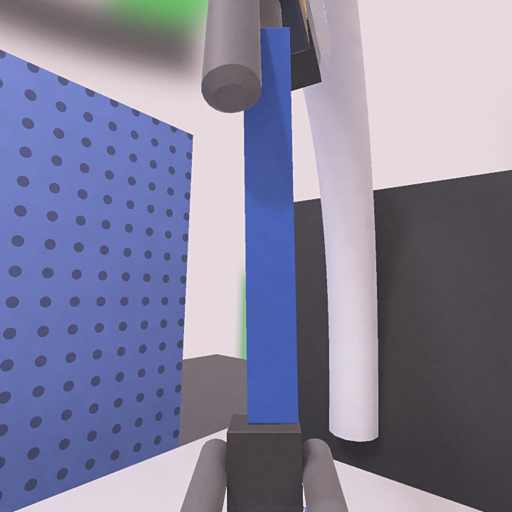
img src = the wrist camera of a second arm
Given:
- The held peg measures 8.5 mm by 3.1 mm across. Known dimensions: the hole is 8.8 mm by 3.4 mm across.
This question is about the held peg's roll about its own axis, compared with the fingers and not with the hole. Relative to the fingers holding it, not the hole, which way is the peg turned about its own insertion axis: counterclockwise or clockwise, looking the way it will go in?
Counterclockwise

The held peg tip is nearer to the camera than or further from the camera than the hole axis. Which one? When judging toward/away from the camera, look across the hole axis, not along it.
nearer

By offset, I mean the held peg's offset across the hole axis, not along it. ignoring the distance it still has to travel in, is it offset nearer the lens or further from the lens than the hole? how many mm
nearer the lens, 33.5 mm

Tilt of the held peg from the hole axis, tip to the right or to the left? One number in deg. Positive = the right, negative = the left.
0

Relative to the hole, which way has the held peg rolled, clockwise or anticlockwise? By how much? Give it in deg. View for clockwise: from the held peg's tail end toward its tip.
1° anticlockwise

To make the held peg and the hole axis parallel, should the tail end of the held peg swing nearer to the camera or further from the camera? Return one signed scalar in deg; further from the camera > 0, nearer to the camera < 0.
1

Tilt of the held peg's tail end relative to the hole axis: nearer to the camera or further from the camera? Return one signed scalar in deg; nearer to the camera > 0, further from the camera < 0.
1

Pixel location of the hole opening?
[264, 422]

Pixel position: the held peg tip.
[272, 420]

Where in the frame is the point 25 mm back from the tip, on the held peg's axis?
[270, 274]

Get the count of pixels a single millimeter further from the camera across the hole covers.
1.4

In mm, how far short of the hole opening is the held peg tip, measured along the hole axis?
11.5 mm

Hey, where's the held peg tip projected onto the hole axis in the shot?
[263, 376]

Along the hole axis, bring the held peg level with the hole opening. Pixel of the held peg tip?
[274, 492]
